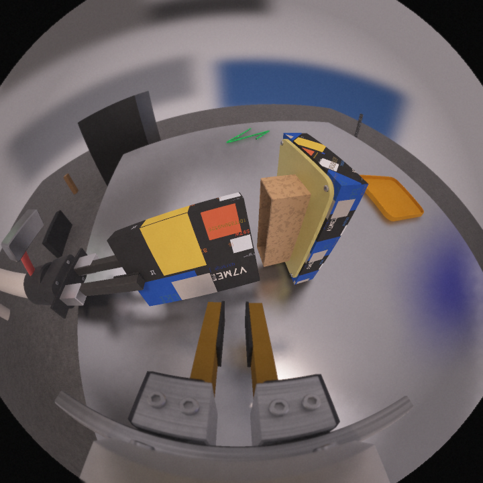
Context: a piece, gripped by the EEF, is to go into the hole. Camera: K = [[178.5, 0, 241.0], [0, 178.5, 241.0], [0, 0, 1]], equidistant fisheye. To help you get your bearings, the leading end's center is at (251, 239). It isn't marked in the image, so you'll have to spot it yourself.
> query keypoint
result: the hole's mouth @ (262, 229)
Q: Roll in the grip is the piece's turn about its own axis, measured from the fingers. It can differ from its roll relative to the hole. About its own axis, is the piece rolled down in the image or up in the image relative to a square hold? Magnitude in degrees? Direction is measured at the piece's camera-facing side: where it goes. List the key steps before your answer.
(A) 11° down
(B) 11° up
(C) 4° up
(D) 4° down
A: Across its leading end, its midline runs from (241, 194) to (257, 274)
Square in the fingers, that would run from (243, 198) to (255, 269)
So it's rolled about 11° up in the image
Answer: B

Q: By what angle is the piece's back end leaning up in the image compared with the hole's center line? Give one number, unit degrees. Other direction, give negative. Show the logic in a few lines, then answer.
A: Leading end at (251, 239)
50 mm back along its center line: (195, 254)
If it were straight, that would be at (194, 251)
The difference has a component of 3.4 px down in the image
At about 1.16 px/mm, that's 3.4 / 1.16 = 2.9 mm
Its back end leans asin(2.9 / 50) = 3° that way, so its leading end points up in the image
Answer: -3

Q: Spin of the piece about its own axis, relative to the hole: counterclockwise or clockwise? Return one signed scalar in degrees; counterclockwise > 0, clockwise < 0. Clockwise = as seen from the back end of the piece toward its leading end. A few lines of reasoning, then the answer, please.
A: Across its leading end, its midline runs from (241, 194) to (257, 274)
Matched to the hole, that would run from (246, 205) to (253, 262)
So it's rolled about 23° counterclockwise
Answer: +23

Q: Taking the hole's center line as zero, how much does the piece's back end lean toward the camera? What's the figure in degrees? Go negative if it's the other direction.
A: -4

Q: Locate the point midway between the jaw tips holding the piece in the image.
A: (144, 267)

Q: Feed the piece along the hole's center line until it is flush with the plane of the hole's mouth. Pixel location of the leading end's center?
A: (264, 237)

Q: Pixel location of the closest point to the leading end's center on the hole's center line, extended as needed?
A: (249, 232)

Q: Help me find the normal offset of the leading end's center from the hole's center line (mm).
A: 7.3 mm
